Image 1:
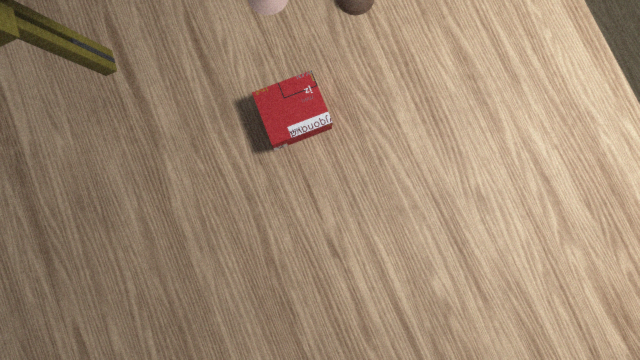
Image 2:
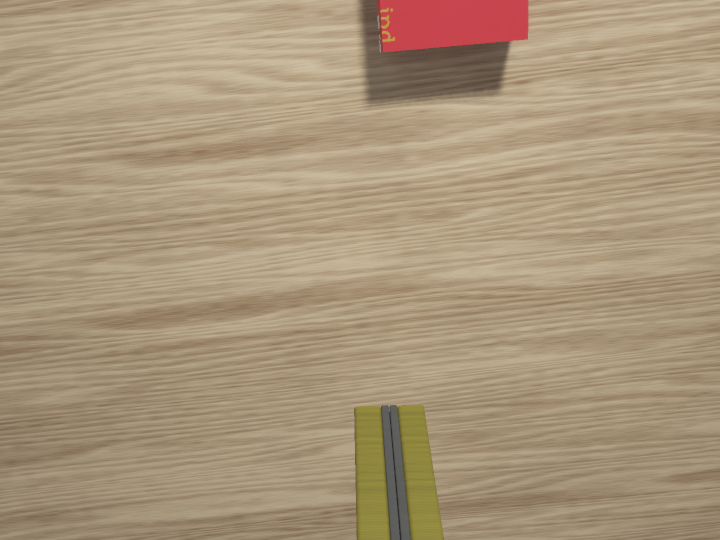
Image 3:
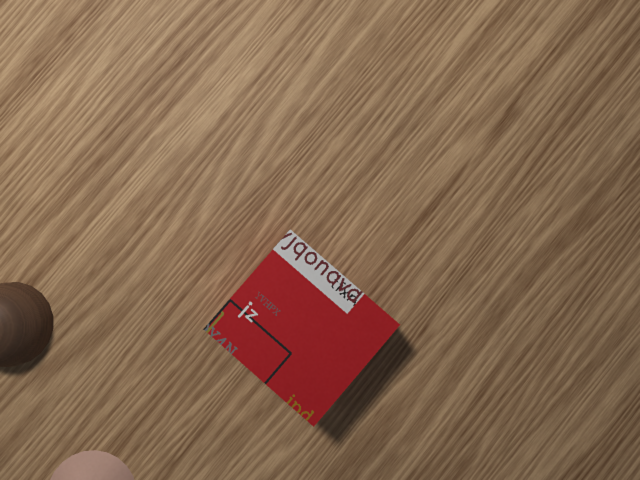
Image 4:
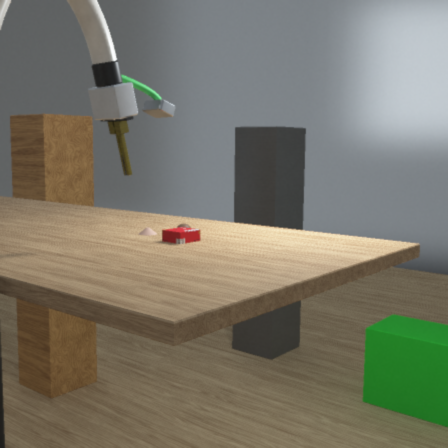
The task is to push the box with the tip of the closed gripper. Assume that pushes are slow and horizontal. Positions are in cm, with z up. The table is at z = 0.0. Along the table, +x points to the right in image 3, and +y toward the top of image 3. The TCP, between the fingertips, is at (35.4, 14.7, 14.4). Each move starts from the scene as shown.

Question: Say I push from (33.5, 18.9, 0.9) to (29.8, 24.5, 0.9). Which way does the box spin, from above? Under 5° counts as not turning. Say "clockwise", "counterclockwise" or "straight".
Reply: straight

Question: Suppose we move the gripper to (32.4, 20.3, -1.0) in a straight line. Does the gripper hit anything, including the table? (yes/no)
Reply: yes

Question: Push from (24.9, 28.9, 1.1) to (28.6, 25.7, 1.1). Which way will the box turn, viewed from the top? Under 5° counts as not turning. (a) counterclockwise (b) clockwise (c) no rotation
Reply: c

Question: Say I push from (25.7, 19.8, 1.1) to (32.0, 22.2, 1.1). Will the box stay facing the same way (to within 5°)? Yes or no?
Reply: No

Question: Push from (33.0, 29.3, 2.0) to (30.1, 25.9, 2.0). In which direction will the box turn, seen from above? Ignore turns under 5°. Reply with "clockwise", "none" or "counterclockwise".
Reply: none

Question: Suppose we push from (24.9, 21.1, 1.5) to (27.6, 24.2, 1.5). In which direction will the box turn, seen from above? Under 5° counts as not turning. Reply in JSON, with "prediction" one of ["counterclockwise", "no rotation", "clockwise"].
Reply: {"prediction": "clockwise"}

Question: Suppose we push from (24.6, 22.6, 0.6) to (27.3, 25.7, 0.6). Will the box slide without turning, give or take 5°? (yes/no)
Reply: no

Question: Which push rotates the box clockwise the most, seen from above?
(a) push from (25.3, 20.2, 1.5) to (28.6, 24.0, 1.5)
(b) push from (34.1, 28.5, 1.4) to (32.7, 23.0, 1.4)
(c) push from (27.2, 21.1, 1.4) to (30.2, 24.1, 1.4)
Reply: (b)

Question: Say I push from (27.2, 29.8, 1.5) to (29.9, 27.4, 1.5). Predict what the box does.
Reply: It slides, and turns clockwise by about 20° (seen from above).

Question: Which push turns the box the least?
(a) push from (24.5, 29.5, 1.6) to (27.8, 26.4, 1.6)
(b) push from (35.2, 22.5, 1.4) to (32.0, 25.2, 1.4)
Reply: (a)

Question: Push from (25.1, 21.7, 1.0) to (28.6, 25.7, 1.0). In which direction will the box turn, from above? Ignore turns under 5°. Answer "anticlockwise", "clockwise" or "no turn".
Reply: clockwise

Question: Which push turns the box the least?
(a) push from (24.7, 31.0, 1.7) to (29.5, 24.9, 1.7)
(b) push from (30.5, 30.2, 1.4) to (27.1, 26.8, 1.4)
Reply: (a)

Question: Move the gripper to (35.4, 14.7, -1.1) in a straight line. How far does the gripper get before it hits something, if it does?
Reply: About 14.5 cm

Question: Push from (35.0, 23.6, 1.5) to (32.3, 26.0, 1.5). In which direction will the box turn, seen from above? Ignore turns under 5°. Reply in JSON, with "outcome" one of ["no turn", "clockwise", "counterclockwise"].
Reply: {"outcome": "counterclockwise"}
